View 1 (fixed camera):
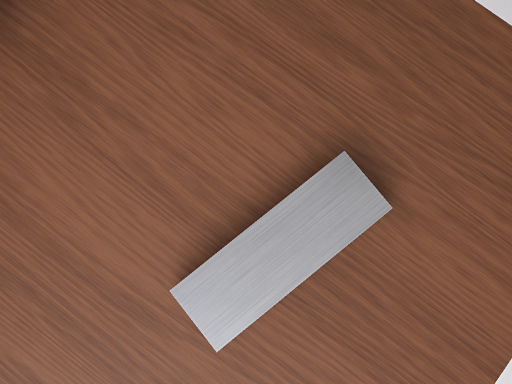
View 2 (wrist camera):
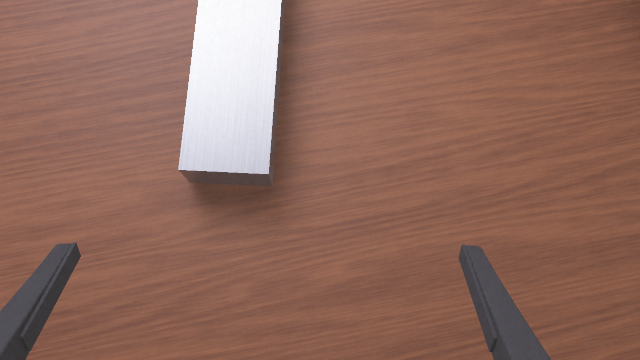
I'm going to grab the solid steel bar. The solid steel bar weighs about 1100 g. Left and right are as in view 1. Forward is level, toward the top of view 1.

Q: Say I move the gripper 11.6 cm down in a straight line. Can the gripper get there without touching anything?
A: Yes
